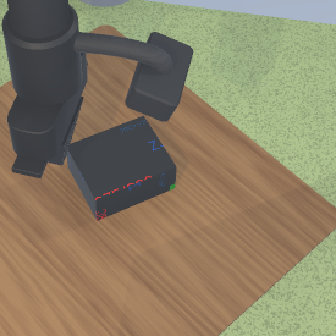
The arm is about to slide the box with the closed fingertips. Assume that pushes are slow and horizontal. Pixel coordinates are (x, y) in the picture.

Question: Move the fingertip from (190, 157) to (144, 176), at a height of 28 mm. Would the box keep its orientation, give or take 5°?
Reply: No
